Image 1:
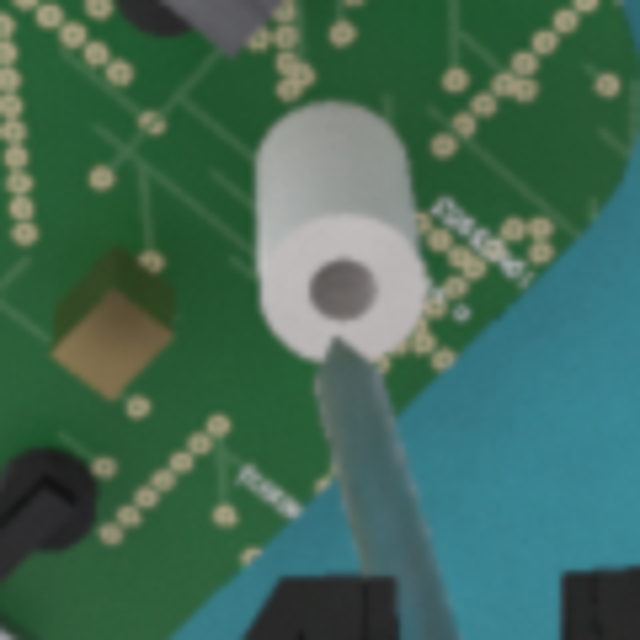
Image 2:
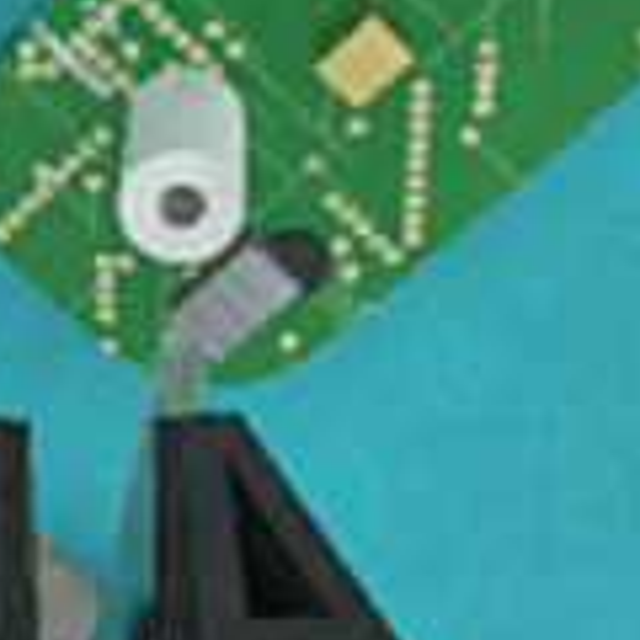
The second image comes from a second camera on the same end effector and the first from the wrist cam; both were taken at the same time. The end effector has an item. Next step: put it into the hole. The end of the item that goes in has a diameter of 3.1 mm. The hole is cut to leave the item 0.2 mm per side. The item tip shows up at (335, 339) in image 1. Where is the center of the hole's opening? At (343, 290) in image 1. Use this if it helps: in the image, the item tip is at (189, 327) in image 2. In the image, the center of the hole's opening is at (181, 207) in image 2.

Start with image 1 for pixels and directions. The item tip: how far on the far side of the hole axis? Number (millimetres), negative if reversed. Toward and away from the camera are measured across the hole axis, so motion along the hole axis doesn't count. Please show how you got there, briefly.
Image 1: tip at (335, 339), hole at (343, 290)
Image 2: tip at (189, 327), hole at (181, 207)
Let g be the gap along the axis, d the offset away from image 1's camera, and s the offset to the right in image 1
s ≈ -0.6 mm
In image 1 it looks 2.2 mm out along the axis: 0.44 g + 0.9 d = 2.2
In image 2 it looks 7.7 mm out along the axis: 0.43 g - 0.9 d + 0.07 s = 7.7
Solving: g = 11.4 mm, d = -3.1 mm
Answer: -3.1
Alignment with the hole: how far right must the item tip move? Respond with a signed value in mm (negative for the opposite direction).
0.6
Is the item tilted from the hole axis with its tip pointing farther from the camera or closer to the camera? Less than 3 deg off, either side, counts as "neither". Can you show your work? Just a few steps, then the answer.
If it were straight, the item would be seen about 27° from end-on
It's seen about 28° from end-on
Its rear end leans 28 - 27 = 1° farther from the camera, so its tip points closer to the camera
Answer: neither
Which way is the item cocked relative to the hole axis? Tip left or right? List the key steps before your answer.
Tip at (335, 339)
20 mm back along its center line: (396, 557)
If it were straight, that would be at (356, 558)
The difference has a component of 40.9 px right
At about 24.31 px/mm, that's 40.9 / 24.31 = 1.7 mm
Its rear end leans asin(1.7 / 20) = 5° that way, so its tip points left
Answer: Left
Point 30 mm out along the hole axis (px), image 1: (374, 601)
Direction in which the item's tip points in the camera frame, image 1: [-0.15, -0.52, 0.84]
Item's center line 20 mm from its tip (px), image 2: (153, 494)
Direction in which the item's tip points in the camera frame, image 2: [0.16, -0.51, 0.84]
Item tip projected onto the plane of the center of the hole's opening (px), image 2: (192, 247)
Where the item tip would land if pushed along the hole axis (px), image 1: (326, 236)
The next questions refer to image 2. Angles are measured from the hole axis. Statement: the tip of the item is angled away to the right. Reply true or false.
true
